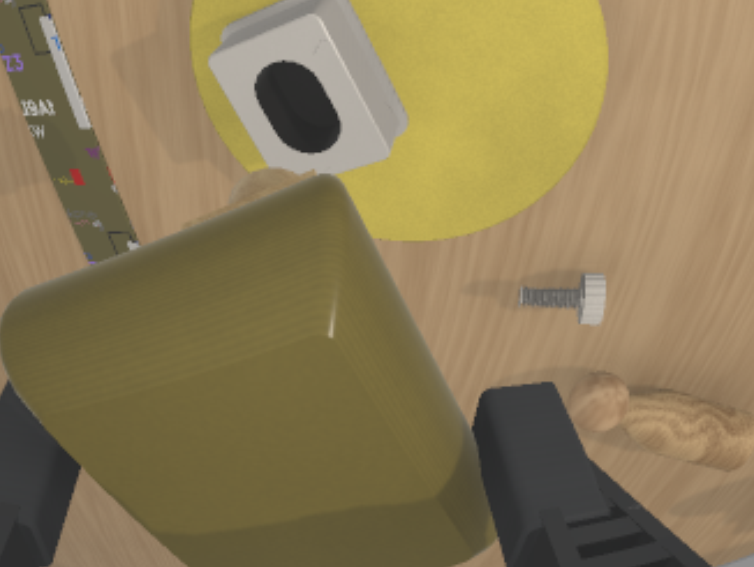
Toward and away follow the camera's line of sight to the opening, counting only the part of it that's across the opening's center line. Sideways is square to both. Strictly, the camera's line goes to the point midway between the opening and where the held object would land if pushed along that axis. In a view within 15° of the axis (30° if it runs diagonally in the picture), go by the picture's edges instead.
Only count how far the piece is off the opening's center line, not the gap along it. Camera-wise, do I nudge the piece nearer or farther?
nearer

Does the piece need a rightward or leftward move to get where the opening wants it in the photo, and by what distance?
Leftward, 7.8 mm

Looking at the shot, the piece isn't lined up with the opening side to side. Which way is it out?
Right

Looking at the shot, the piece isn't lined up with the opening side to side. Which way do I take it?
Left

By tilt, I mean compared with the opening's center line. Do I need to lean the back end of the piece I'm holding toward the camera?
No.

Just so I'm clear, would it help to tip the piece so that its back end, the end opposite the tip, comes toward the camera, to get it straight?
No

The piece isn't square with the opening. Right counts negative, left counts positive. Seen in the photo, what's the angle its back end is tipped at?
-12°

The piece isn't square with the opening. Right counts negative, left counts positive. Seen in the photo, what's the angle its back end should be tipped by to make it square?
12°

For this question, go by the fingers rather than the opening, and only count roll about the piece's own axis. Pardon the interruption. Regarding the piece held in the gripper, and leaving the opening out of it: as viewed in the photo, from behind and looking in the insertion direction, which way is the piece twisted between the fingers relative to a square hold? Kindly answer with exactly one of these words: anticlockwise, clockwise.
anticlockwise
